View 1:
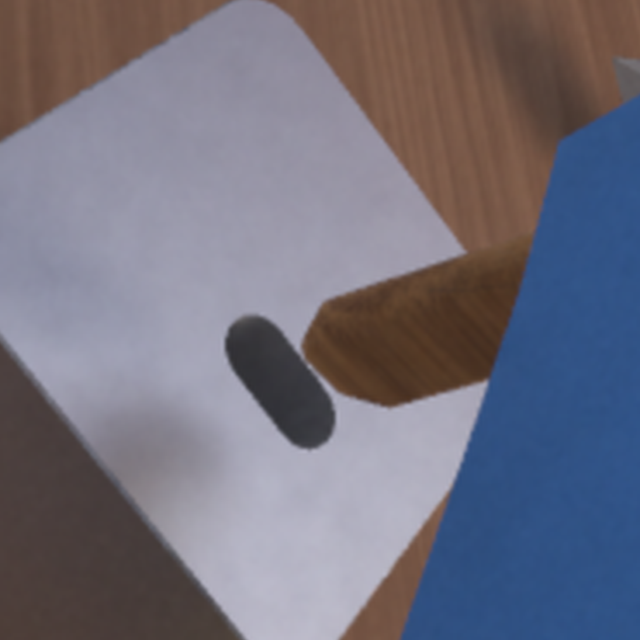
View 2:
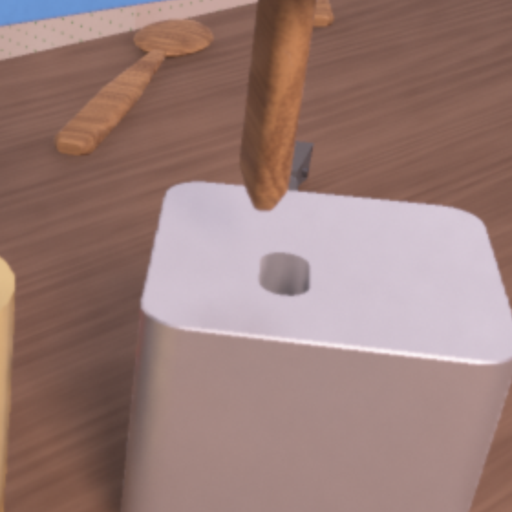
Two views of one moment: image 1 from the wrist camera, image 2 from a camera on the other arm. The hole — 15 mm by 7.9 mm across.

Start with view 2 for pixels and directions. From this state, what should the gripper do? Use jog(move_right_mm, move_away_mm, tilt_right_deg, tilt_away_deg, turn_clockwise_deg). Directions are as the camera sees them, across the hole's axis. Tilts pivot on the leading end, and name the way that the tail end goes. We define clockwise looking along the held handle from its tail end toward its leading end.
jog(5.6, -0.3, 1, 9, 18)
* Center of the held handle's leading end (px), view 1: (329, 363)
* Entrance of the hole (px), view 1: (281, 381)
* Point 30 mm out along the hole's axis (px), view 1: (501, 260)
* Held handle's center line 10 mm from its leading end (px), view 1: (413, 338)
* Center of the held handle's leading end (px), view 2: (260, 198)
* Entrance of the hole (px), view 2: (284, 273)
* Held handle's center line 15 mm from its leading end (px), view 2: (272, 107)
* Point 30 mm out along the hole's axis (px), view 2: (318, 85)
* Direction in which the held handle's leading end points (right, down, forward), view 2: [0.02, 0.70, 0.71]
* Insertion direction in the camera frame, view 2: [-0.03, 0.80, 0.60]
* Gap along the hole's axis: 12 mm
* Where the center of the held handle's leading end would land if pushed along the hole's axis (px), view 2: (249, 268)
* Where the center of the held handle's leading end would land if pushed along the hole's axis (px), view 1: (245, 409)

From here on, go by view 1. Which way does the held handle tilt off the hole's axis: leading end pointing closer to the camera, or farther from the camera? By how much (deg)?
0°
